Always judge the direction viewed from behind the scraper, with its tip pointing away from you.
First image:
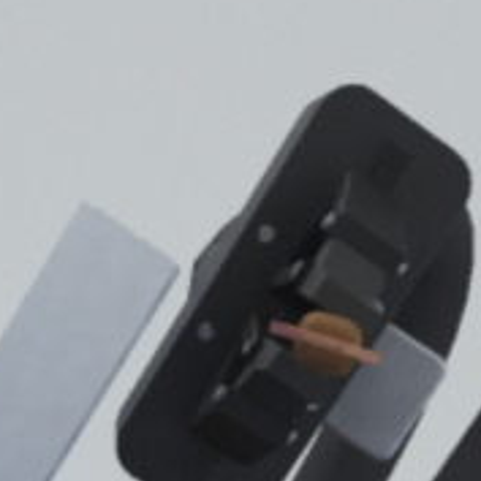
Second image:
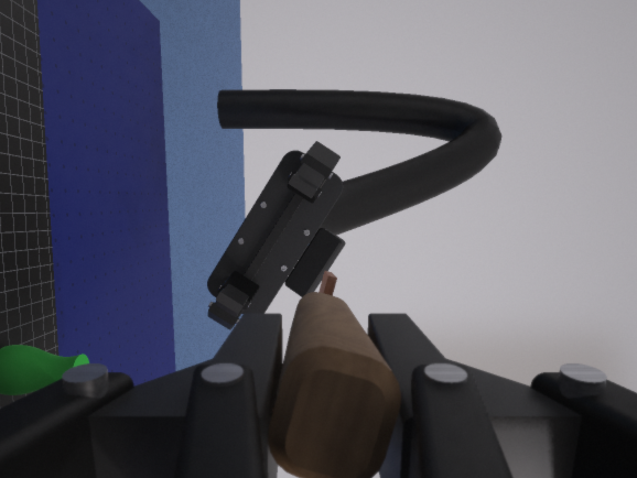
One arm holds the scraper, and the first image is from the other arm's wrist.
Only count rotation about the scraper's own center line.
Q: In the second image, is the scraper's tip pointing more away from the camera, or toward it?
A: Away

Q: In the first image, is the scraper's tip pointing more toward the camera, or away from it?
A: Toward

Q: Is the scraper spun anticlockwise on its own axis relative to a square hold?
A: No

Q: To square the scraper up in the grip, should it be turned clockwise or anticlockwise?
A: Anticlockwise
